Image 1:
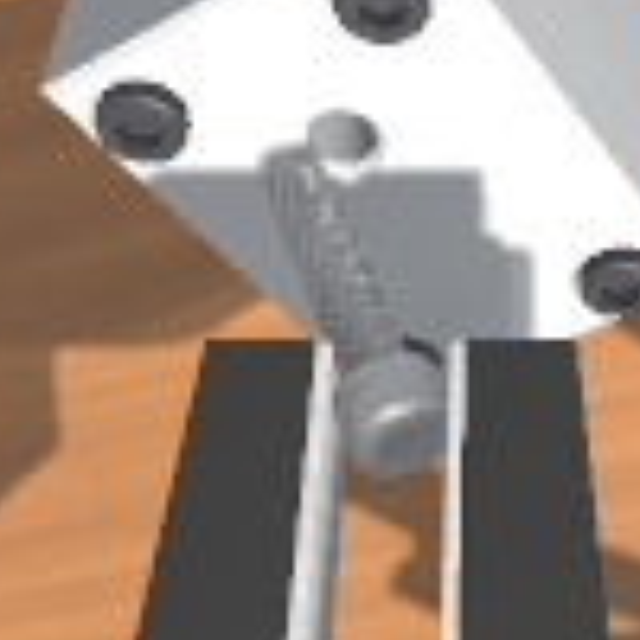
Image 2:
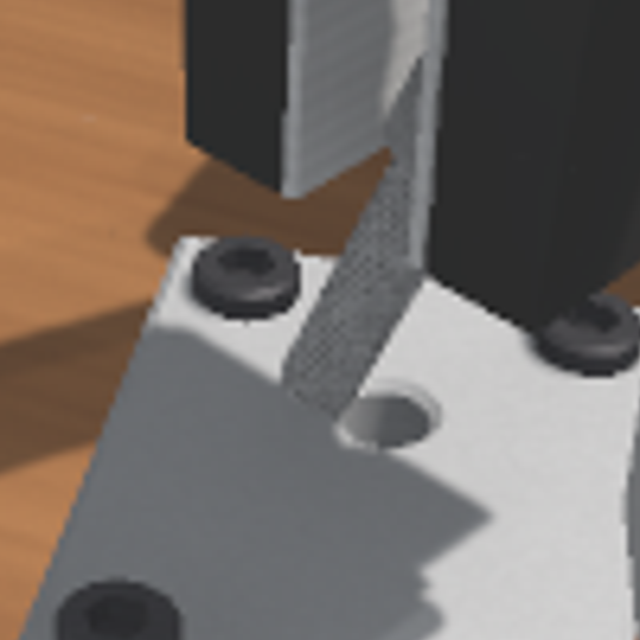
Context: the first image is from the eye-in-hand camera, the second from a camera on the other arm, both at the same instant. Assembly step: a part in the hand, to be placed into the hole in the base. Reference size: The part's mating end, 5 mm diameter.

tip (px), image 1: (293, 177)
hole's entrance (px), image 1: (341, 144)
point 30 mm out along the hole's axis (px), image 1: (306, 466)
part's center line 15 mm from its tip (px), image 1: (352, 315)
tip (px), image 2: (318, 381)
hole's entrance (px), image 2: (386, 411)
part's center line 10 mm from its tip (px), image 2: (374, 281)
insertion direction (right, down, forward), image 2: [-0.05, 0.82, 0.57]
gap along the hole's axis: 1.4 mm
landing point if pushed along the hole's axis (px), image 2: (316, 399)
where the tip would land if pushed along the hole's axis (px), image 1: (295, 165)

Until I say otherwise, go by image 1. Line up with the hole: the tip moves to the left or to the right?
right

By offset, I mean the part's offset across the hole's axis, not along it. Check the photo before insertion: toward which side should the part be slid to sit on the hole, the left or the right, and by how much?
The right, 3.2 mm

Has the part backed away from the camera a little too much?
Yes

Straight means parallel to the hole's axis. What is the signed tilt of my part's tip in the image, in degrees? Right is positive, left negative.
-21°
